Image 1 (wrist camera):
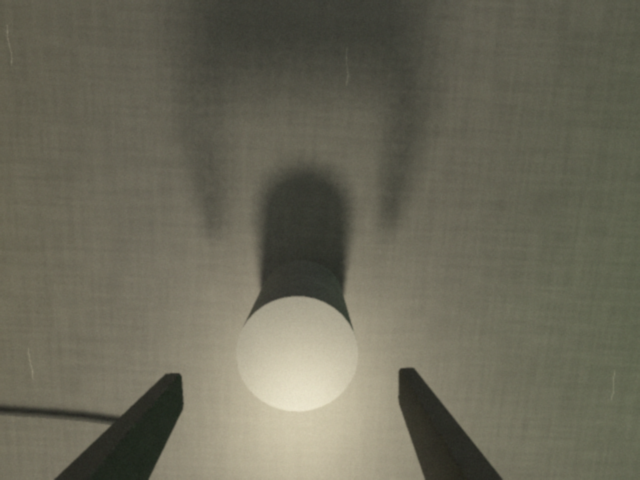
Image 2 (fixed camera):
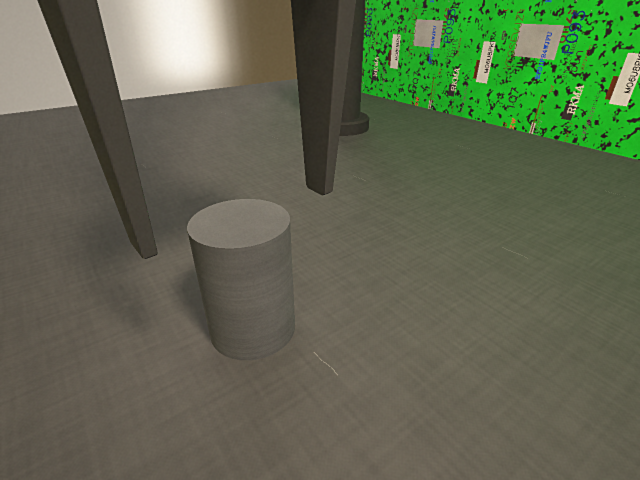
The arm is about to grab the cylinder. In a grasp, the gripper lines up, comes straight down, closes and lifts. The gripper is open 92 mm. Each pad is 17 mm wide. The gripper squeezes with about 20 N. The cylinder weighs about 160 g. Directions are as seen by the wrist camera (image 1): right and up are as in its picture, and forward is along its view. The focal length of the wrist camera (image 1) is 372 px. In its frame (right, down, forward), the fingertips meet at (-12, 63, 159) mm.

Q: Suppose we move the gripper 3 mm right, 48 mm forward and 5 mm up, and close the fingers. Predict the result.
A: It's held firmly, and lifts cleanly.
